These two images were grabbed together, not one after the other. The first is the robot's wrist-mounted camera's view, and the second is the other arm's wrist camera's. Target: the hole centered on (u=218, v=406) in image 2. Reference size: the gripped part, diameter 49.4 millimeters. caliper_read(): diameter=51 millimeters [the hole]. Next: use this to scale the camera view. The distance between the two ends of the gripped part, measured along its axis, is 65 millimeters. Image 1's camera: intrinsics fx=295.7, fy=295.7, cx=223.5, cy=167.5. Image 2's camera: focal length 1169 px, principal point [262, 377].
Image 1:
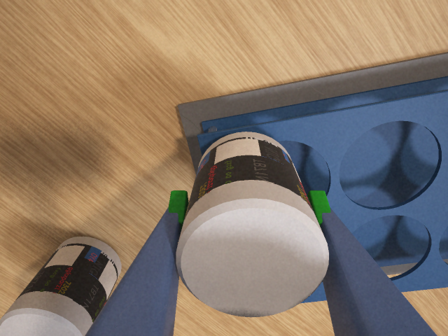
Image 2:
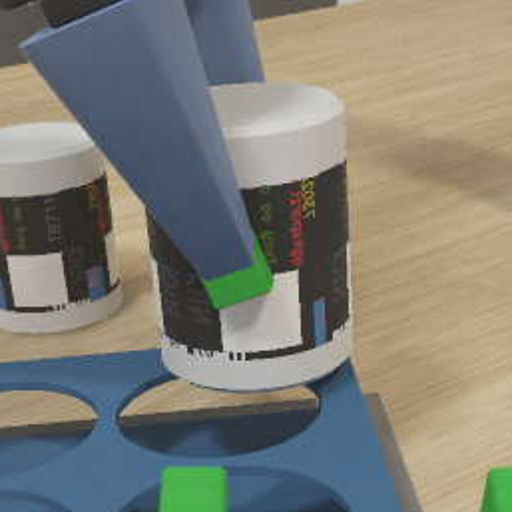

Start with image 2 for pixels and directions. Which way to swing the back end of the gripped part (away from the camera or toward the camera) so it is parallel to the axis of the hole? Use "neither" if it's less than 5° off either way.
neither

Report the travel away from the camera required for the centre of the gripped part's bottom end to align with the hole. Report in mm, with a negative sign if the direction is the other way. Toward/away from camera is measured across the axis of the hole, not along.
-19

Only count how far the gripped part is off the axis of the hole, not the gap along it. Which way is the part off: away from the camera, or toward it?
away
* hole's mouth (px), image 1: [282, 185]
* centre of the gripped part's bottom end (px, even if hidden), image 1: [245, 176]
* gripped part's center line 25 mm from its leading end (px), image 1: [247, 201]
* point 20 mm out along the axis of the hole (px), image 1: [288, 205]
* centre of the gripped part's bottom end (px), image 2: [257, 354]
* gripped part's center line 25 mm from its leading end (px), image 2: [251, 263]
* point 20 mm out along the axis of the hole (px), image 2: [212, 332]
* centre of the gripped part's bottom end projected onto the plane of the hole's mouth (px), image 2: [259, 370]
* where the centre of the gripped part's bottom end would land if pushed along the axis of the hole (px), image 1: [245, 172]

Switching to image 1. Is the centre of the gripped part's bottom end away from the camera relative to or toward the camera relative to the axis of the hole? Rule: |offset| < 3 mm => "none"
toward

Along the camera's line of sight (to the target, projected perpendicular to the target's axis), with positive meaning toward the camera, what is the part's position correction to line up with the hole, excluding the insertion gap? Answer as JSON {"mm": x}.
{"mm": -12}
